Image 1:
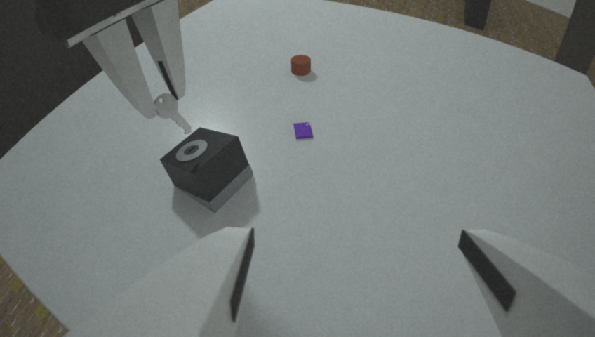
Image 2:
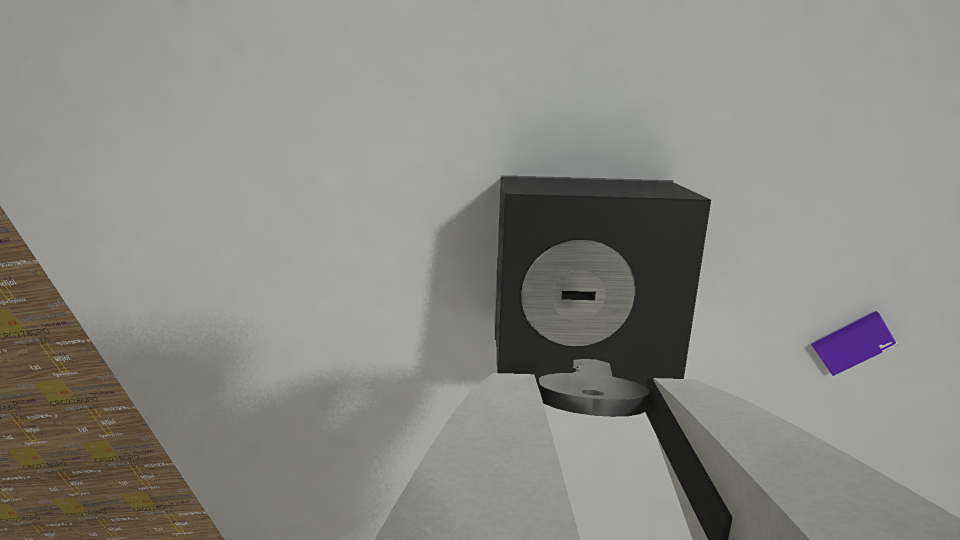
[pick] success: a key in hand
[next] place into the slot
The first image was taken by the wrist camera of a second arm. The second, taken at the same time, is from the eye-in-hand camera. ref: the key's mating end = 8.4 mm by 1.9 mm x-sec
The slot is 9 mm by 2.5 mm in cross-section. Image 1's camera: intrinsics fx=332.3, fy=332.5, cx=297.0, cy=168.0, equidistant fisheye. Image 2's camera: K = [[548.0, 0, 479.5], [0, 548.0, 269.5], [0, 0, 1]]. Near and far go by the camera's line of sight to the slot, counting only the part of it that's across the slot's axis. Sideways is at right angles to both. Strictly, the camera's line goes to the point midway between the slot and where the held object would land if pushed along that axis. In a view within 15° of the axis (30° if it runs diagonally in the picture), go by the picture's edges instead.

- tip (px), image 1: (189, 133)
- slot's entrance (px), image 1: (191, 149)
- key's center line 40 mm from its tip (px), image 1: (157, 97)
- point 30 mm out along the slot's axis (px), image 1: (177, 121)
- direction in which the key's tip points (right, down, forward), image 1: [0.53, 0.67, 0.53]
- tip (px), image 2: (590, 363)
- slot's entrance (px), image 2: (578, 295)
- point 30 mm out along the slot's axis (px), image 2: (600, 343)
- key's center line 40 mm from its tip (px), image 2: (592, 406)
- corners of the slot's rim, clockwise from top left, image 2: (561, 290), (595, 291), (595, 300), (561, 299)
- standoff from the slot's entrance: 19.4 mm
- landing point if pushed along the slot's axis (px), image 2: (578, 330)
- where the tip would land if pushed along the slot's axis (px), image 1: (198, 151)
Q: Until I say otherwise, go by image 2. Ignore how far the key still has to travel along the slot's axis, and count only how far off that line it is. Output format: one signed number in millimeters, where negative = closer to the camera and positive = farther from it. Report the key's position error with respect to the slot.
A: 9.4
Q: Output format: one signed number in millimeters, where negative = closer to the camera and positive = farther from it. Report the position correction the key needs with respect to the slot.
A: -9.4
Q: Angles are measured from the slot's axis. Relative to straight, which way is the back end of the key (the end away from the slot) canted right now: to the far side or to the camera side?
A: Camera side
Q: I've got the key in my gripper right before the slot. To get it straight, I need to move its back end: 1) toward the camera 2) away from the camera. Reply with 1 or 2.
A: 2
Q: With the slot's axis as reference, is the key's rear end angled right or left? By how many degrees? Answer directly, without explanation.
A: left, 2.7 degrees
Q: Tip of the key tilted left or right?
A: Right
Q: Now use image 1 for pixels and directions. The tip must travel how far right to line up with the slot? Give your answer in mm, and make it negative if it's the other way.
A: -5.1
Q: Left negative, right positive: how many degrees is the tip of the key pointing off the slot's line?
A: 16.6°
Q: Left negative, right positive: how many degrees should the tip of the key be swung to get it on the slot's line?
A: -16.6°
